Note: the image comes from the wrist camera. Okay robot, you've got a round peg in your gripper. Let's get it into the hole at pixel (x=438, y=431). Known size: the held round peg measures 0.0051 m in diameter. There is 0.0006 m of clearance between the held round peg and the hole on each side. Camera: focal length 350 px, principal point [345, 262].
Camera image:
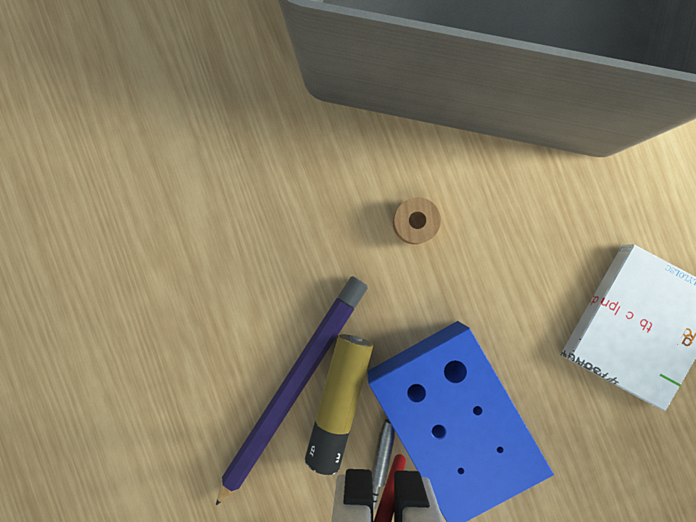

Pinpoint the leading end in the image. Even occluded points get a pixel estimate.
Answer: [400, 459]

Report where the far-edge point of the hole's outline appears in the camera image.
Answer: [440, 438]

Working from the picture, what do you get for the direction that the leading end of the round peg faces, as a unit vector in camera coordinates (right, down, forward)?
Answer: [0.27, 0.12, 0.96]

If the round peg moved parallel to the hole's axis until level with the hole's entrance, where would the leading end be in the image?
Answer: [396, 443]

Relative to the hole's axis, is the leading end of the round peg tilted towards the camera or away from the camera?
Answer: Away

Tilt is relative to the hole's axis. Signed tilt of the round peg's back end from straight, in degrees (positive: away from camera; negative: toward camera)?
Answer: -11°

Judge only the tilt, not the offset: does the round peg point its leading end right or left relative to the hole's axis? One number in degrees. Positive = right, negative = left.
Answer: +10
